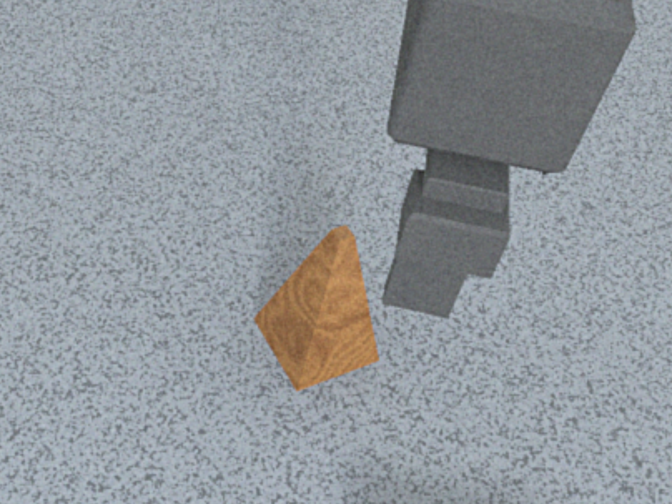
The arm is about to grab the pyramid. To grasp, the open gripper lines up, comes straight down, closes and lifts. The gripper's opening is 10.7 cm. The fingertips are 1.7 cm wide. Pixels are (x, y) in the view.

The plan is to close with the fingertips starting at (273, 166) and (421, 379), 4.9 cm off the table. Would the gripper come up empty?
No.
